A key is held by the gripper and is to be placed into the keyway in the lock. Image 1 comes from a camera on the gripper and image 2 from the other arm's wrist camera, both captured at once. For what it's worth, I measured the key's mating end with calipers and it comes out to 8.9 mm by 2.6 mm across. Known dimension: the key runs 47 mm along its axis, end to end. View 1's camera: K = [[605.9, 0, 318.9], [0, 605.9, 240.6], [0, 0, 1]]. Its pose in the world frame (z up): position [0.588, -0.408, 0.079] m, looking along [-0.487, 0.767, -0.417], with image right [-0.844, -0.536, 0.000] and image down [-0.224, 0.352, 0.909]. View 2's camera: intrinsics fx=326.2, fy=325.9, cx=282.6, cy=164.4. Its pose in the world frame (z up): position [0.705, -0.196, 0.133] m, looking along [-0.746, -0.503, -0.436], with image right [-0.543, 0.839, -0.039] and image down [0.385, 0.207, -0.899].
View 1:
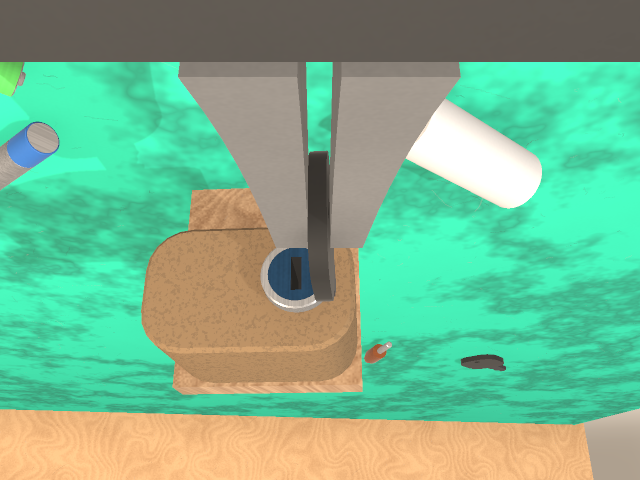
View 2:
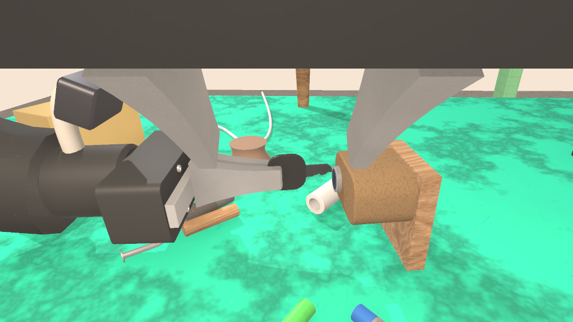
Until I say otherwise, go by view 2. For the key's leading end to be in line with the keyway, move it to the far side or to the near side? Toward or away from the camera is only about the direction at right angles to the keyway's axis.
near side
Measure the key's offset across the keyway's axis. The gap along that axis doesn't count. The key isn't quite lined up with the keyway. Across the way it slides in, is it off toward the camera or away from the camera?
away
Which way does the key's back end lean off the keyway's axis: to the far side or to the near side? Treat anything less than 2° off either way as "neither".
neither
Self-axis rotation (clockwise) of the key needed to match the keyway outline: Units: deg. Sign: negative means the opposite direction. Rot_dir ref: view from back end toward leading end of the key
0
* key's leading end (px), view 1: [330, 284]
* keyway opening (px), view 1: [296, 273]
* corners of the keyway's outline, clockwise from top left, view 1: [291, 257], [301, 256], [301, 289], [290, 289]
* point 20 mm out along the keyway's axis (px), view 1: [286, 241]
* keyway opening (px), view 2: [334, 179]
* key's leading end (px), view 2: [331, 169]
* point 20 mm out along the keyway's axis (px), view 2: [306, 181]
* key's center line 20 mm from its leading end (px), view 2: [304, 171]
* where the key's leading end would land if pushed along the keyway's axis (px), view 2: [331, 169]
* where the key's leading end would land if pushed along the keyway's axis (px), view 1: [330, 284]
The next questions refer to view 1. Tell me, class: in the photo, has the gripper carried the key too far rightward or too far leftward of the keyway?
It has carried it too far rightward.
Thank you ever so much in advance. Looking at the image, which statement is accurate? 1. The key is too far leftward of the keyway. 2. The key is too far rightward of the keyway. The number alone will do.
2
